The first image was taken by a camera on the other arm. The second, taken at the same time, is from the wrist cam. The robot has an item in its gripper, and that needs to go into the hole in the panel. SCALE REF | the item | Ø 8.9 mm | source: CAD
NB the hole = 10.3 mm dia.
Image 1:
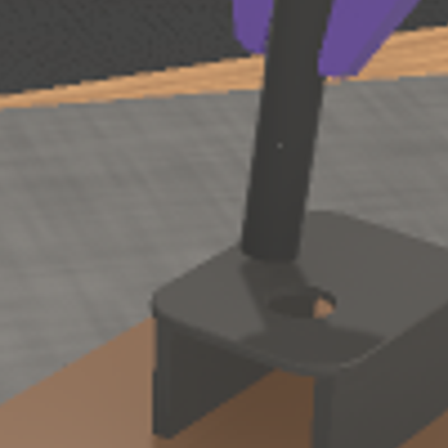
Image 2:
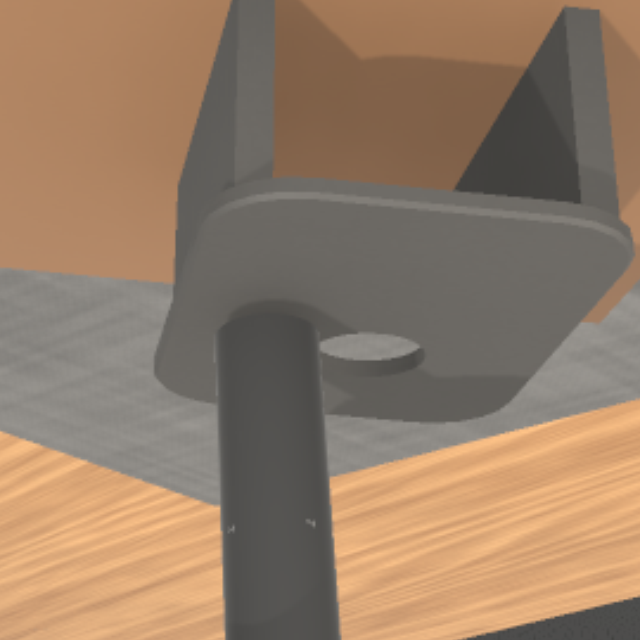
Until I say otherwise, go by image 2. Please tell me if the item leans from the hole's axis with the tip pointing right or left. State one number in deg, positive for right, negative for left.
-4

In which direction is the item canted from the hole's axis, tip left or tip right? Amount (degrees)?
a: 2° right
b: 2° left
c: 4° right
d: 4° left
d

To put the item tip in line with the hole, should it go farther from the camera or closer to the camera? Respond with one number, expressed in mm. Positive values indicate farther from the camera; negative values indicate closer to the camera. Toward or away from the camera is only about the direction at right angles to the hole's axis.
9

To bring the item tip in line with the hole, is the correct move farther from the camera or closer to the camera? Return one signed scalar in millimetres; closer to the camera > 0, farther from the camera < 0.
-9
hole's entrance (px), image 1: x=301, y=301
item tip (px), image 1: x=269, y=250
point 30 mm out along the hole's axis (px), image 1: x=312, y=105
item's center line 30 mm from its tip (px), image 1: x=297, y=55
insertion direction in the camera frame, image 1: [-0.06, 0.88, 0.47]
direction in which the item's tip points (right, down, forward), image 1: [-0.15, 0.89, 0.43]
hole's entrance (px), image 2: x=367, y=355
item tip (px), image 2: x=266, y=337
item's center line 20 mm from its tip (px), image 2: x=278, y=564
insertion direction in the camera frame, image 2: [0.06, -0.88, 0.48]
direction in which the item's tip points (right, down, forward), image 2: [0.01, -0.84, 0.55]
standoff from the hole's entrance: 2 mm
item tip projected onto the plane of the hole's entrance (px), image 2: x=266, y=314
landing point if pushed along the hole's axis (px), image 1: x=268, y=263
